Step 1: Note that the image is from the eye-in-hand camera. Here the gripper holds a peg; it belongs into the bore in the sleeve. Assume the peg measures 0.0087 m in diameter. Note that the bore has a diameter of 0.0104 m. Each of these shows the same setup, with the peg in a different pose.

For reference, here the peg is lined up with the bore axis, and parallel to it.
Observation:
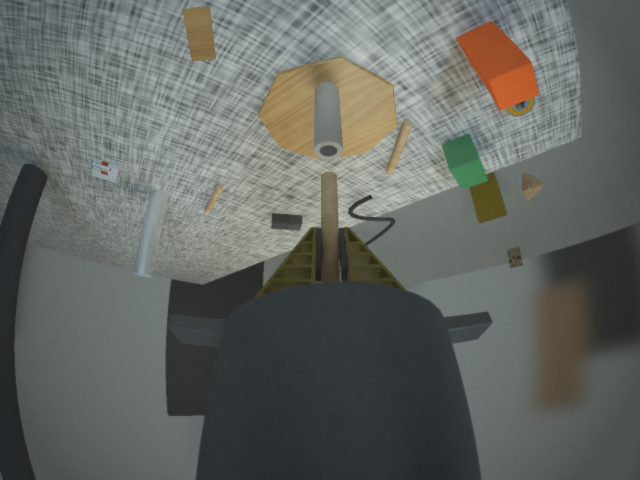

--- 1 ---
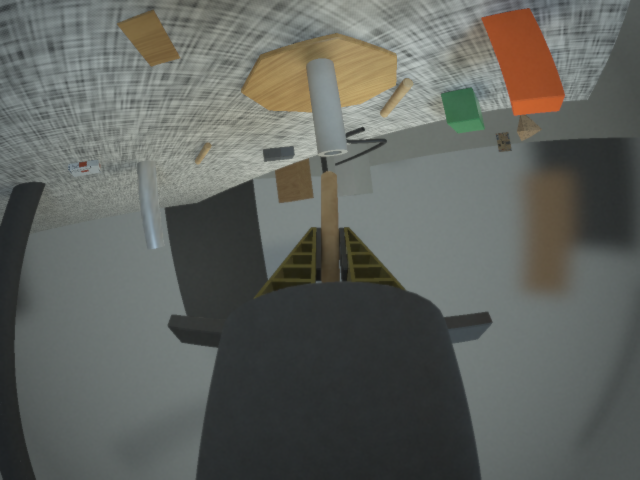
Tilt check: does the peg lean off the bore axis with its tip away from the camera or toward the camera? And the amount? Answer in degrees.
Away, 28°
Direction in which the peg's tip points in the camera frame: [0.00, -0.94, 0.34]
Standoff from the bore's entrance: 12.4 mm

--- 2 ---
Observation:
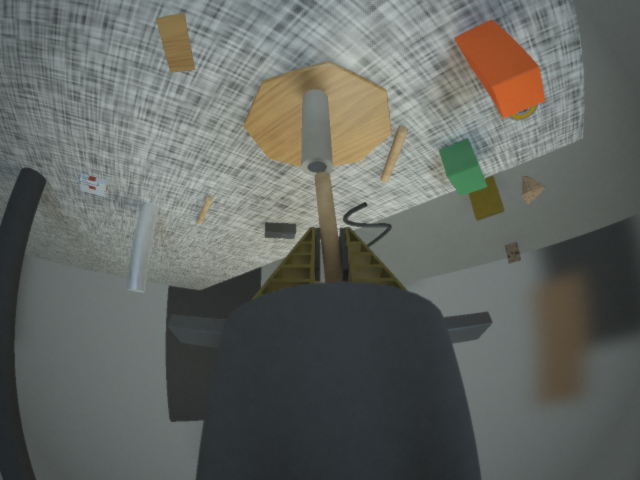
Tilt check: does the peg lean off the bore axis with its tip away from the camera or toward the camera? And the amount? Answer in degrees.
0°
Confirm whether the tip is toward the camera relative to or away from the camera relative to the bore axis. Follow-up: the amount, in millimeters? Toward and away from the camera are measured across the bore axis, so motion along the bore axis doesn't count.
Away, 4.2 mm
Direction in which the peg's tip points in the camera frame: [-0.10, -0.94, 0.33]
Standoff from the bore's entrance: 2.0 mm

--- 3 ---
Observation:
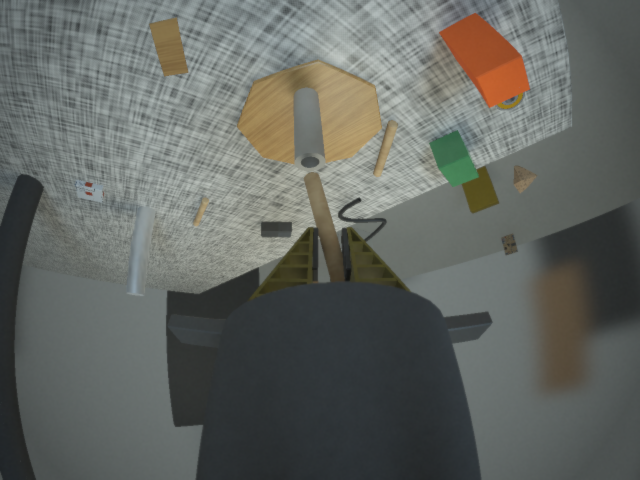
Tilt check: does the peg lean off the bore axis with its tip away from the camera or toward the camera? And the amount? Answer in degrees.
Toward, 1°
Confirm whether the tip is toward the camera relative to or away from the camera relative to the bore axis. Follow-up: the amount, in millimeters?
Away, 1.6 mm
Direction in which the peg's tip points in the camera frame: [-0.24, -0.92, 0.31]
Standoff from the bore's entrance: 7.7 mm

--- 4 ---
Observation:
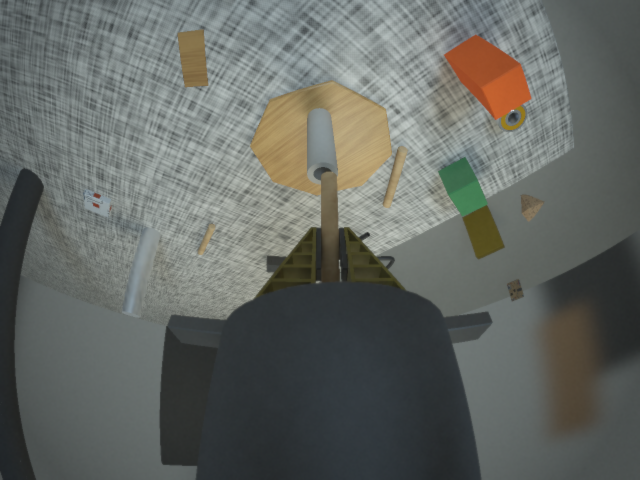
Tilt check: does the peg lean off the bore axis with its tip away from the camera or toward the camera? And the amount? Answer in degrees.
Toward, 11°
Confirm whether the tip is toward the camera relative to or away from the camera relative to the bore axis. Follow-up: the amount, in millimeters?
Toward, 0.1 mm
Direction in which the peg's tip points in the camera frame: [0.00, -0.94, 0.34]
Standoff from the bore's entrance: 0.7 mm

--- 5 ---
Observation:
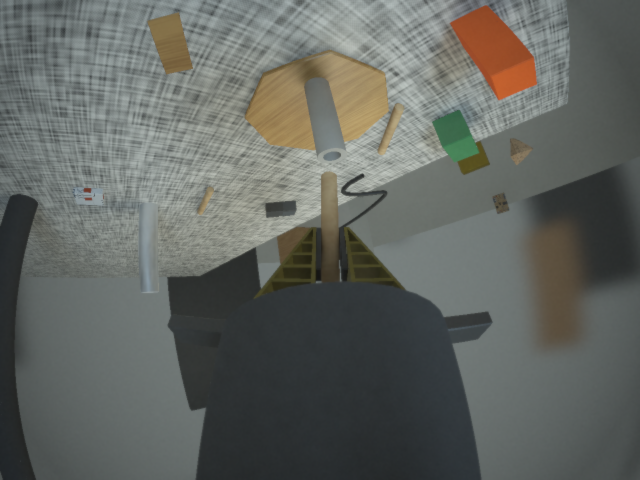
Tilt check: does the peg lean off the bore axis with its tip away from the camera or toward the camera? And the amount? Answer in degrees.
Away, 9°
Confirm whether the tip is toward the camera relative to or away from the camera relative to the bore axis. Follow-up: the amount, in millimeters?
Toward, 0.8 mm
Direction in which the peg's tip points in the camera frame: [0.00, -0.94, 0.34]
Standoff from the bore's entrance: 11.3 mm

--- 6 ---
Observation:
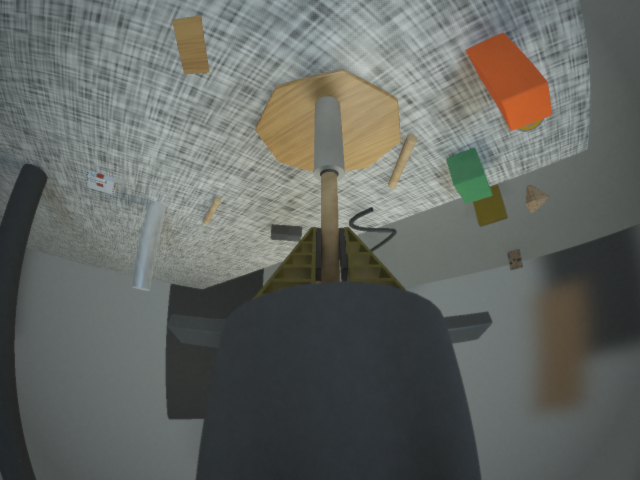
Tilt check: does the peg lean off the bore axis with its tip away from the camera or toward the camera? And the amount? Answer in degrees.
0°
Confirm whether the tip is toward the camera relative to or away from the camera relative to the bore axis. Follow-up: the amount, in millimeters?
Away, 0.1 mm
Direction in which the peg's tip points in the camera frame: [0.00, -0.94, 0.34]
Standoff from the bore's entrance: 0.2 mm

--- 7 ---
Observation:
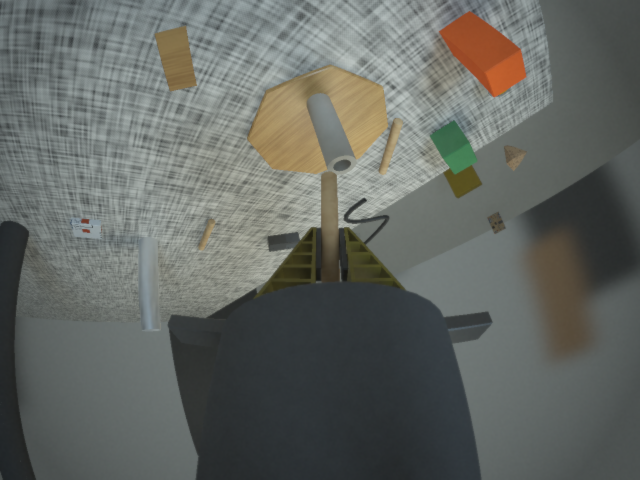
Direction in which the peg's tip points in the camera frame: [0.00, -0.94, 0.34]
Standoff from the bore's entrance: 3.9 mm
